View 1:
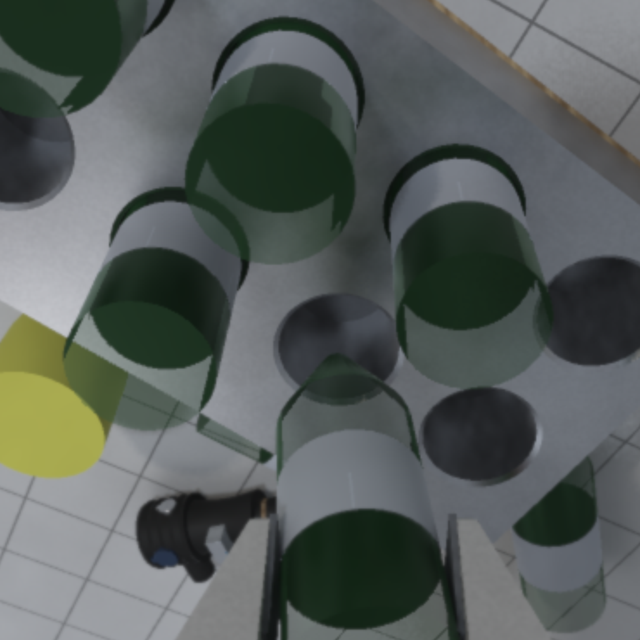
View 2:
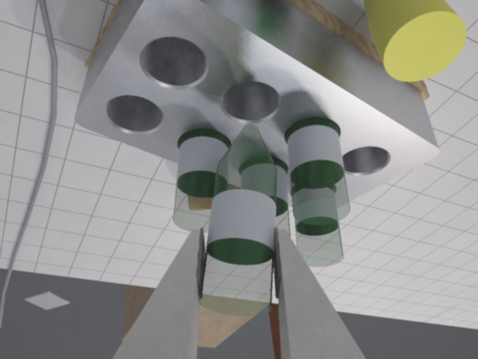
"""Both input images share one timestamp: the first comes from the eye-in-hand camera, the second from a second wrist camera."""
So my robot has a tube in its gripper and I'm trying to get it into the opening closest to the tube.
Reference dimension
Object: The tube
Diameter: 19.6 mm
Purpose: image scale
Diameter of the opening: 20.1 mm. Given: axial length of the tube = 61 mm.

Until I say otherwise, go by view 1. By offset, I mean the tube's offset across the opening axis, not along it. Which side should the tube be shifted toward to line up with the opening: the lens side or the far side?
the far side

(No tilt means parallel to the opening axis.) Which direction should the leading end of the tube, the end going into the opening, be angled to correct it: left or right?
right

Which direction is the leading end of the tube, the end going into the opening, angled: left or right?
left
